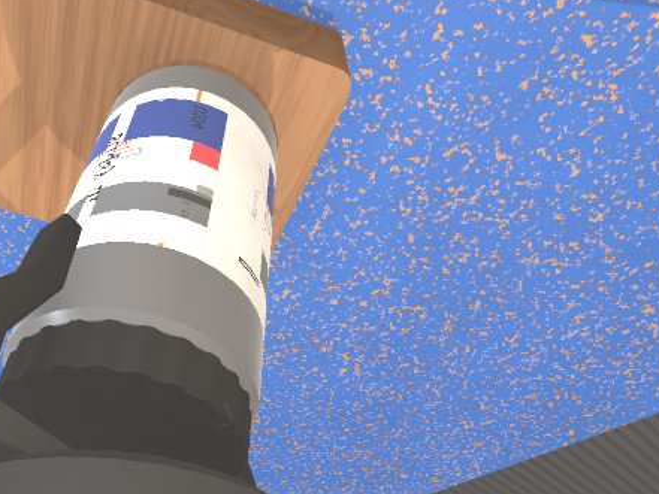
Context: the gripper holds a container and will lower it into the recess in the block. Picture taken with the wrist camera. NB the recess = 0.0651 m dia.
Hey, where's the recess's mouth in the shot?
(191, 150)
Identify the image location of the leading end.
(190, 151)
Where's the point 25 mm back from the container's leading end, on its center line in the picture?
(181, 190)
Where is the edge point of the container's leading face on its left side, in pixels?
(111, 131)
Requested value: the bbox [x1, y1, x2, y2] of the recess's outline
[106, 60, 277, 221]
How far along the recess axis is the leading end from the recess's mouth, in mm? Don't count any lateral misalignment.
3.0 mm
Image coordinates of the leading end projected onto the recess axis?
(190, 154)
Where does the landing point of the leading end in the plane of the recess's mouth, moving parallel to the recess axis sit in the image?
(191, 146)
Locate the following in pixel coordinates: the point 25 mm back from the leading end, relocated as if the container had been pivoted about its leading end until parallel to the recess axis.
(183, 188)
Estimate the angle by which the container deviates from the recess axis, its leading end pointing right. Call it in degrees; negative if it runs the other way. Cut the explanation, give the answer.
+1.3
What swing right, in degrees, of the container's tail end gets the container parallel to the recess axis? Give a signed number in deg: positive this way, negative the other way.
+1.3
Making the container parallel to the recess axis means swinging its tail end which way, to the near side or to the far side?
near side
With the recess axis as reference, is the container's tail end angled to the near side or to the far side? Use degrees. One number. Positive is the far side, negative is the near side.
+3.0
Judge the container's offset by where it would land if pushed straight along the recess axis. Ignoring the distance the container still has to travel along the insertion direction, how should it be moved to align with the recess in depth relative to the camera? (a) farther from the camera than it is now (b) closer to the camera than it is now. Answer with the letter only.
a
